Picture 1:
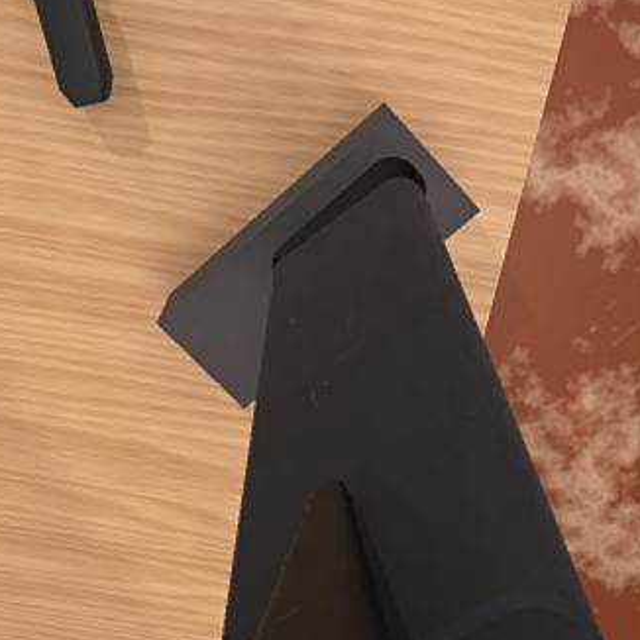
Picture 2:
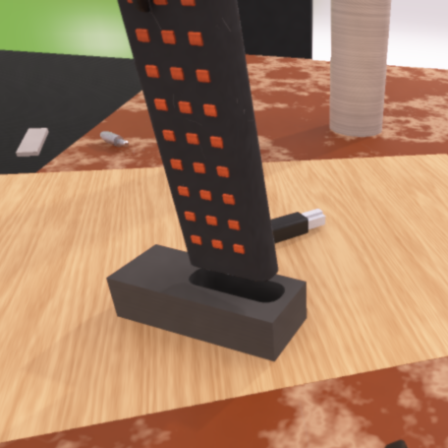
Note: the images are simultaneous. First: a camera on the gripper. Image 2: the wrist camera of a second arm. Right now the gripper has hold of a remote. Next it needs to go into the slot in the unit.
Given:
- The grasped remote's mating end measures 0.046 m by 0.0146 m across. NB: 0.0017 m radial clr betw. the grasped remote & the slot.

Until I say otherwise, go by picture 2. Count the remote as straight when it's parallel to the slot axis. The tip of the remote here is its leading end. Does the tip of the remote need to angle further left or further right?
Further left

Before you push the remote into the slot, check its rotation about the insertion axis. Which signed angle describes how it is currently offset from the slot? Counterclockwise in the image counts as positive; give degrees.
-3.7°

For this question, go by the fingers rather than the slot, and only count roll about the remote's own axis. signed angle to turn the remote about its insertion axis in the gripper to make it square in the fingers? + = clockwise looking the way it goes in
+15.4°
